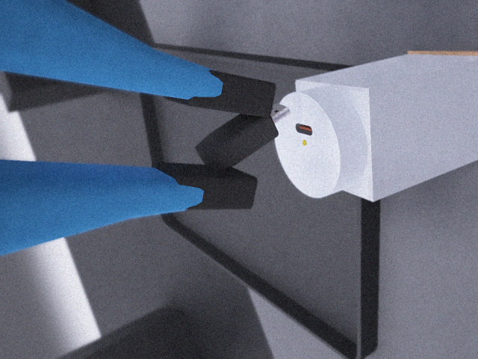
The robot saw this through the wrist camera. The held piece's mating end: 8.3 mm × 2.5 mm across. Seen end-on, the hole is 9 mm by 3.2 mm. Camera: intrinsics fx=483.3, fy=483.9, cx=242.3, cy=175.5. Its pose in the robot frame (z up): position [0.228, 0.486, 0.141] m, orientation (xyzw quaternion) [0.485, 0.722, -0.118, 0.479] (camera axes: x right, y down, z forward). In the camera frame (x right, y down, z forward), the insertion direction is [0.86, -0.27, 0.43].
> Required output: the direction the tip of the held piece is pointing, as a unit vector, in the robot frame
[-0.40, 0.08, -0.91]

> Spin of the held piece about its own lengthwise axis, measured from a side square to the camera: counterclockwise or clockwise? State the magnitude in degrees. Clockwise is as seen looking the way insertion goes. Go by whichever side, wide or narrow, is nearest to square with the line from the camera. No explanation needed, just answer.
Clockwise, 25 degrees

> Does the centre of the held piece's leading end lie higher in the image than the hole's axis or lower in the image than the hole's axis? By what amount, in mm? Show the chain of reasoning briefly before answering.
Tip at [284, 107], hole at [303, 129]
Gap along the axis ≈ 6.3 mm
Pushed straight in, it lands at [300, 103]
Its miss has a component of 25.7 px up in the image
Scale that way ≈ 3.2 px/mm
Offset = 25.7 / 3.2 = 8.0 mm
=> Higher, 8.0 mm

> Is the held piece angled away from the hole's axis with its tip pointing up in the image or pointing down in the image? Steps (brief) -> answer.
Tip at [284, 107]
20 mm back along its center line: [230, 143]
If it were straight, that would be at [226, 122]
The difference has a component of 21.0 px down in the image
At about 3.43 px/mm, that's 21.0 / 3.43 = 6.1 mm
Its back end leans asin(6.1 / 20) = 18° that way, so its tip points up in the image
=> Up

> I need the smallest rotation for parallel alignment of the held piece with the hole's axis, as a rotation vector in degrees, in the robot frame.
[0, -22, -2]

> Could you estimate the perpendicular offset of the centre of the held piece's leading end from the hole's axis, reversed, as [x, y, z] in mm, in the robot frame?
[7.6, 3.1, 0.0]

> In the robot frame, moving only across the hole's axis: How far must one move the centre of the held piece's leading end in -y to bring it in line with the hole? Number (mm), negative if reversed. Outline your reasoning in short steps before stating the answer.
Move down in the image ≈ 8.0 mm, along [0.81, 0.58, 0.03]
Move away from the camera ≈ 1.9 mm, along [0.58, -0.81, -0.09]
y: 8.0 × 0.58 + 1.9 × -0.81 = 3.1 mm
=> -3.1

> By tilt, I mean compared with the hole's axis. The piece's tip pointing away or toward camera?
toward

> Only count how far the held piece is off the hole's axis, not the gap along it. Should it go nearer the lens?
No

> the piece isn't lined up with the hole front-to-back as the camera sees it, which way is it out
forward, toward the camera
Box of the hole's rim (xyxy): [295, 123, 312, 135]
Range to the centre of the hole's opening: 15.5 cm
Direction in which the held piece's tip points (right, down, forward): [0.81, -0.56, 0.18]
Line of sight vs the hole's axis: 56 degrees
